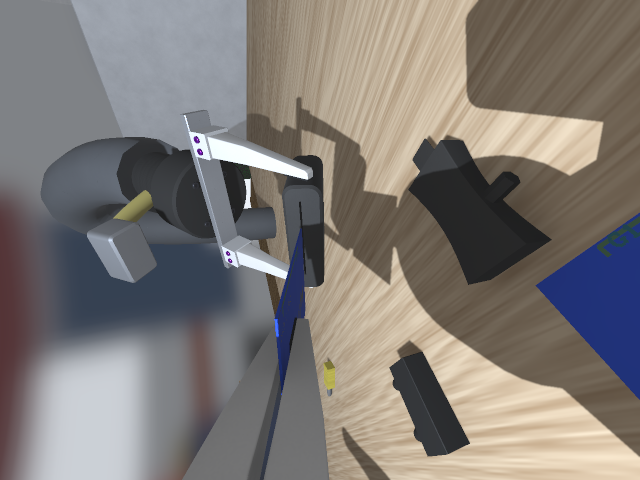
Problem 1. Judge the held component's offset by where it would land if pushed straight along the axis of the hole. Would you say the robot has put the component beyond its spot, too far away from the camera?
Yes
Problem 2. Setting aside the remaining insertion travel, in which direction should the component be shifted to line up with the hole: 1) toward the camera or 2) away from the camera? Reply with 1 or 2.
1
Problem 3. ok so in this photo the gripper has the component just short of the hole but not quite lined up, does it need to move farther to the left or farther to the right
farther to the left
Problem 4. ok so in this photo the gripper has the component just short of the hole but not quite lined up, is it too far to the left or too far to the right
too far to the right
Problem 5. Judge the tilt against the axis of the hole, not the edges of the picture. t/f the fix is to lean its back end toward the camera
false
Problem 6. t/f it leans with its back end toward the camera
true
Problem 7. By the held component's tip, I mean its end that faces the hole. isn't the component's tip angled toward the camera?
no
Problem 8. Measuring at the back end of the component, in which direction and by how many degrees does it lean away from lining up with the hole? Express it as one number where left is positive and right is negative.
+2°
